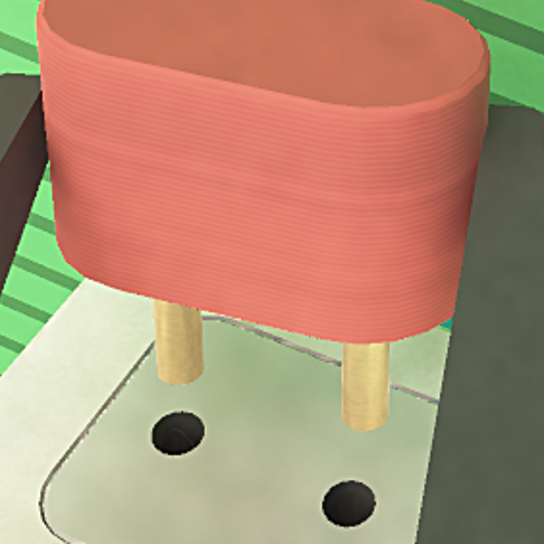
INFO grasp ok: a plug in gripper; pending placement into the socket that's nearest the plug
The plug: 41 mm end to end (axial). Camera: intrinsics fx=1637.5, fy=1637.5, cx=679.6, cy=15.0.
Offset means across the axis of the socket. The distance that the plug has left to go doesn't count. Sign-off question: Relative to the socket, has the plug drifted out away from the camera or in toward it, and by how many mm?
Out away from the camera, 2.4 mm
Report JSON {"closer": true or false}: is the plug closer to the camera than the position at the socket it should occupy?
{"closer": false}
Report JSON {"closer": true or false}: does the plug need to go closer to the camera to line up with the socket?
{"closer": true}
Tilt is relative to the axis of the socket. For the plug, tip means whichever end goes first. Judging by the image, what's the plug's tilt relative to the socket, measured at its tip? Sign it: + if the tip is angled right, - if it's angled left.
-2°
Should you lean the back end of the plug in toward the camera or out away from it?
toward
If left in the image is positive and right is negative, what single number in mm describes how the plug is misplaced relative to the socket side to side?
-1.4 mm
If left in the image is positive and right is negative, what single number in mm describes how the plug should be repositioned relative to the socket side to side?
+1.4 mm
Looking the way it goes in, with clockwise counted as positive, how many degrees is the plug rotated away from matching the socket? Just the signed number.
-6
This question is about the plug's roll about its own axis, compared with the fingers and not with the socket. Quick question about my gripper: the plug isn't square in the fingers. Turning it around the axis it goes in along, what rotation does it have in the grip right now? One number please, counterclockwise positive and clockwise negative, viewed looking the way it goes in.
-13°
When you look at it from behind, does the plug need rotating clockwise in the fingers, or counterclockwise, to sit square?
counterclockwise
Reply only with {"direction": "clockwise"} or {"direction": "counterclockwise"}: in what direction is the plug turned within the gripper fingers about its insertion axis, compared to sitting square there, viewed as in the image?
{"direction": "clockwise"}
